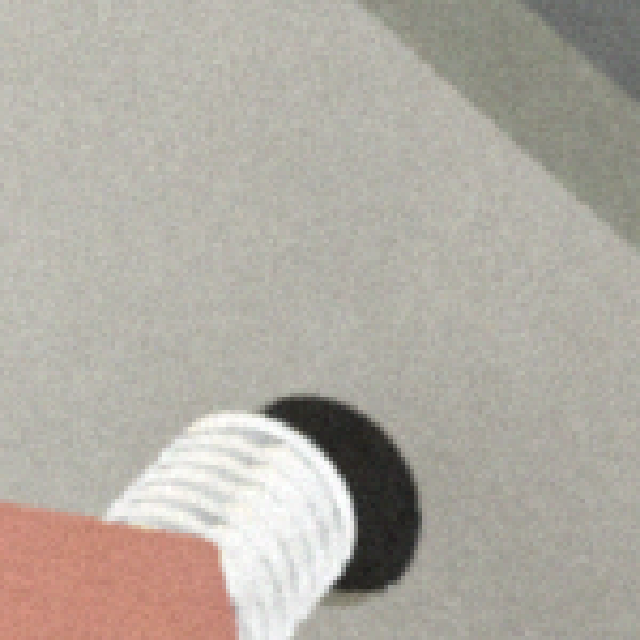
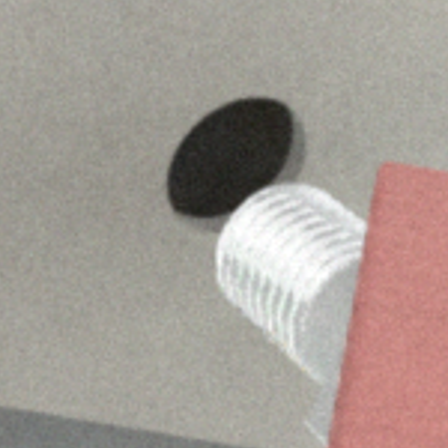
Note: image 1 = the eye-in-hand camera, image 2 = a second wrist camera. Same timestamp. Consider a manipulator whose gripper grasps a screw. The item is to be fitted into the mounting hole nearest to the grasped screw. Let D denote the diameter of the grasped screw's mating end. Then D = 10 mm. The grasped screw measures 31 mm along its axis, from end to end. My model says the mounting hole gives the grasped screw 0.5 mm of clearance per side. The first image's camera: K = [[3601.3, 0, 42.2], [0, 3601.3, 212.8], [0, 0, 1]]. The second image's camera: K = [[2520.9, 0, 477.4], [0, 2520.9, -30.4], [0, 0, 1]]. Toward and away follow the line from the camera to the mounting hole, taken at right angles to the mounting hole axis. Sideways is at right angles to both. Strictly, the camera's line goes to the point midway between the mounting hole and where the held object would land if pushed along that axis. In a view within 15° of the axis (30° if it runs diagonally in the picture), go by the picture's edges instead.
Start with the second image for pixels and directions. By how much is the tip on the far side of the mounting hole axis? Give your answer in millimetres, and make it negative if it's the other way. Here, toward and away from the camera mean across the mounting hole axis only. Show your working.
The second image: tip at [278, 249], mounting hole at [237, 165]
The first image: tip at [263, 499], mounting hole at [320, 501]
Let g be the gap along the axis, d the offset away from the second image's camera, and s the offset to the right in the second image
s ≈ -1.7 mm
In the second image it looks 6.1 mm out along the axis: 0.67 g + 0.74 d + 0.01 s = 6.1
In the first image it looks -1.6 mm across the axis (down is positive): -0.98 d - 0.19 s = -1.6
Solving: g = 7.0 mm, d = 2.0 mm
Answer: 2.0

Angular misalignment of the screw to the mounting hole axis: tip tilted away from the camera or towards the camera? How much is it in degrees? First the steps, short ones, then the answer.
If it were straight, the screw would be seen about 44° from end-on
It's seen about 33° from end-on
Its back end leans 44 - 33 = 11° towards the camera, so its tip points away from the camera
Answer: Away, 11°

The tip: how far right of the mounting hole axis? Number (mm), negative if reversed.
-1.7
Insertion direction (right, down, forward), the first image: [0.52, -0.25, 0.81]
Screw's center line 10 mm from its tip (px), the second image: [344, 303]
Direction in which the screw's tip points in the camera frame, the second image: [-0.49, -0.26, 0.83]
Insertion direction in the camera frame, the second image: [-0.52, -0.44, 0.73]
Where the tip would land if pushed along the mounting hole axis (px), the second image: [232, 197]
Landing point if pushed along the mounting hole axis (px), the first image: [331, 454]
